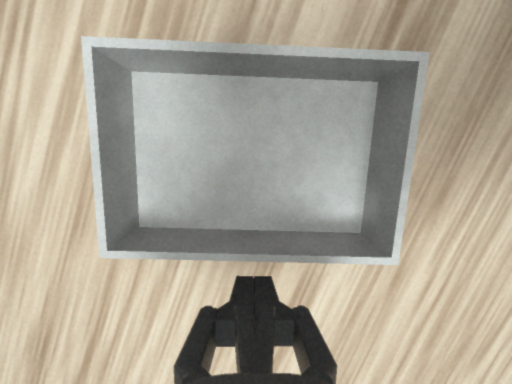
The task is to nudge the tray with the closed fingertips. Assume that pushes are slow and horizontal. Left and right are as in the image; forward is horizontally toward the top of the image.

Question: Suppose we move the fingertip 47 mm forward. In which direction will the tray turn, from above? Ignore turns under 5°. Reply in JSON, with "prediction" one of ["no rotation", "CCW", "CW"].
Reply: {"prediction": "no rotation"}
